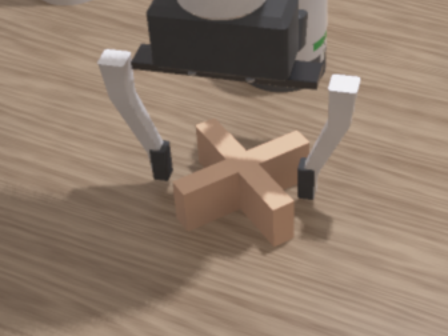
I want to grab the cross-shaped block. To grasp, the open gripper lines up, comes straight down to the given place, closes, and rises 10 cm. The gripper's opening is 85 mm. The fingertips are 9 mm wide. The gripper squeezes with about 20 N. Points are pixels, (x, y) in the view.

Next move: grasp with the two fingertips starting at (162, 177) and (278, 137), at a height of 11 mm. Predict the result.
It's held firmly, and lifts cleanly.
